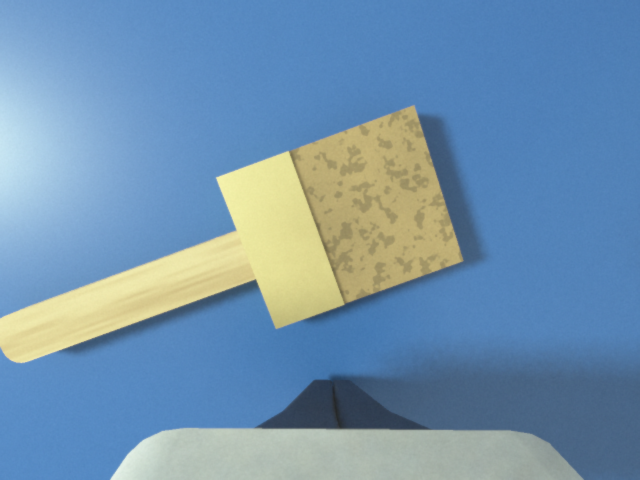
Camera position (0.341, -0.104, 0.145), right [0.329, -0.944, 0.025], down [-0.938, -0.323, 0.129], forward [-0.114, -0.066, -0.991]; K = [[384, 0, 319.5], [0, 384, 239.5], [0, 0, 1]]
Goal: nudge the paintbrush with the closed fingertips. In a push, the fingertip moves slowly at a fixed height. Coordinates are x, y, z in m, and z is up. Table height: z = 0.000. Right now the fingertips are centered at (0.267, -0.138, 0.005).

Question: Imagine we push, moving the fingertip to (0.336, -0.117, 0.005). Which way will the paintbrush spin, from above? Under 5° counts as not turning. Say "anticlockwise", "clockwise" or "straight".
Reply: anticlockwise

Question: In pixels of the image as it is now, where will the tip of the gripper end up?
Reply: (340, 213)

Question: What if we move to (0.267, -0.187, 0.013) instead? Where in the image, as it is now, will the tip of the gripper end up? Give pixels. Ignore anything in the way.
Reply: (456, 449)

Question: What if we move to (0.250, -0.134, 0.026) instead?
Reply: (308, 473)
